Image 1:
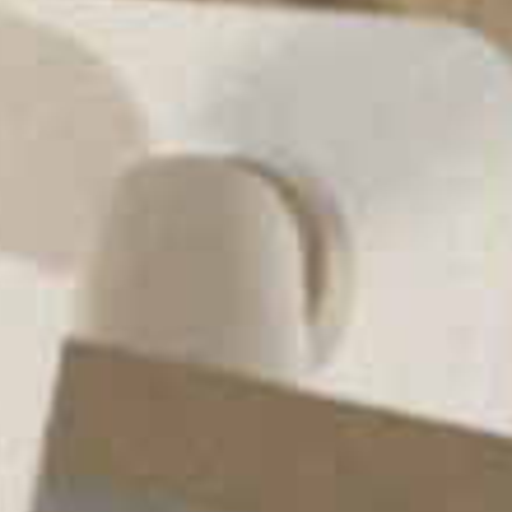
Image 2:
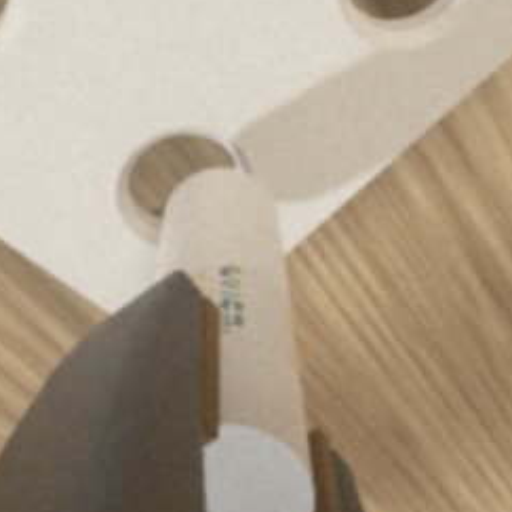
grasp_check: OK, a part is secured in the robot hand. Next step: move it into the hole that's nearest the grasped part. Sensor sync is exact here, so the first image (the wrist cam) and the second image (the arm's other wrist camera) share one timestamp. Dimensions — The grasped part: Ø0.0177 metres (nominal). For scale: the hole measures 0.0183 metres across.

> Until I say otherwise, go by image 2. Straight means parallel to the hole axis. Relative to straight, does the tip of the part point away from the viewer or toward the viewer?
away
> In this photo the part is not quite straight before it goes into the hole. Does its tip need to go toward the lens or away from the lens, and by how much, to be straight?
Toward the lens, 12.8°
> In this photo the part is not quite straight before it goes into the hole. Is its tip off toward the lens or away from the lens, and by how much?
Away from the lens, 12.8°
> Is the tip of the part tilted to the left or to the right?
The tip is tilted to the right.
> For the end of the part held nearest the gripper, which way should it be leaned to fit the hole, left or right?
right
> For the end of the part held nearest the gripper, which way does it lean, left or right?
left
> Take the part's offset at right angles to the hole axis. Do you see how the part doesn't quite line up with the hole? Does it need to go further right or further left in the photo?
It needs to go further left.
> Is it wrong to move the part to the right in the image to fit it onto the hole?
Yes
